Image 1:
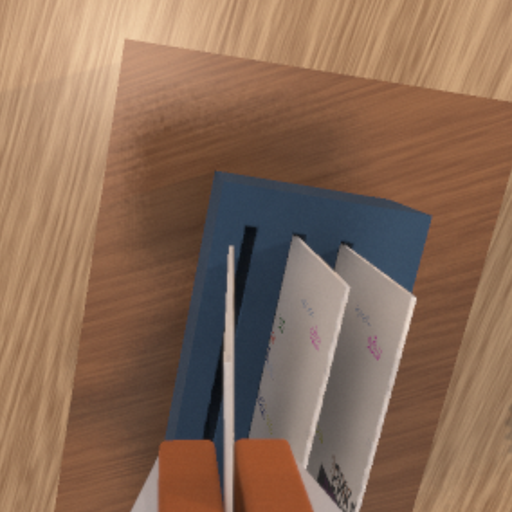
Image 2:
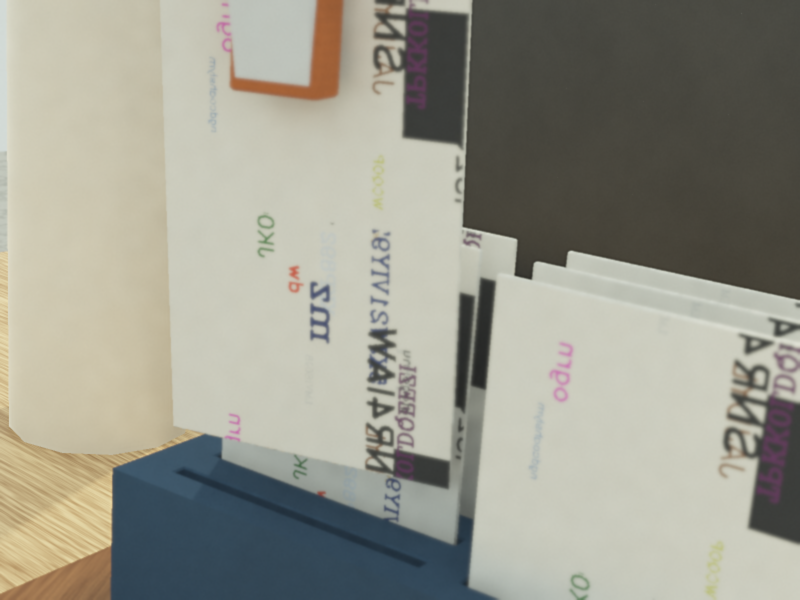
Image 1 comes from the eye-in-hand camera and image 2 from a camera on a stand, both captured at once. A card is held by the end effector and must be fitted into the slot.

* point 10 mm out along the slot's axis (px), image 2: [296, 460]

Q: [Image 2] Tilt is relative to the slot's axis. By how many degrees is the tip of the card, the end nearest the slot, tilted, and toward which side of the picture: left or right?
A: 3° to the right
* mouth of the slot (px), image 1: [228, 341]
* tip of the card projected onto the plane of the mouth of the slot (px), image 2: [303, 516]
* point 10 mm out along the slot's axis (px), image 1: [231, 353]

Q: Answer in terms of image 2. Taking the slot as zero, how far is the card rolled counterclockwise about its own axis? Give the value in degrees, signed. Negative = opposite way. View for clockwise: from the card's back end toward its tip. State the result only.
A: 11

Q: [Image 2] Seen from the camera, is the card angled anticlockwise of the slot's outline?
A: Yes
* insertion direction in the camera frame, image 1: [0.06, -0.26, 0.96]
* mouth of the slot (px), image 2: [293, 513]
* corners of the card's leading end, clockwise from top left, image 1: [228, 251], [233, 251], [234, 467], [230, 467]
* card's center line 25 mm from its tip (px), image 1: [231, 401]

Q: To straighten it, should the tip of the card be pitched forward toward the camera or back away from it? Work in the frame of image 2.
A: The tip should be pitched forward toward the camera.
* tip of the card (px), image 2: [306, 456]
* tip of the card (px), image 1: [231, 363]
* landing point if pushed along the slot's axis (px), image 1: [228, 349]

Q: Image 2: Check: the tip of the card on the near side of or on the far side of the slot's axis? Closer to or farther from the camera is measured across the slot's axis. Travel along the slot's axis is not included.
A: near side
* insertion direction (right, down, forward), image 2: [-0.07, 0.96, 0.26]
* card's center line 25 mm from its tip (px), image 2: [306, 321]

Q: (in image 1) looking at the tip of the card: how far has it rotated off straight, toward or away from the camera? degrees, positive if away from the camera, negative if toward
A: +2°

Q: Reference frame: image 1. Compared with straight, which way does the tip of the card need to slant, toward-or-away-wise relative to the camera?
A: Toward the camera
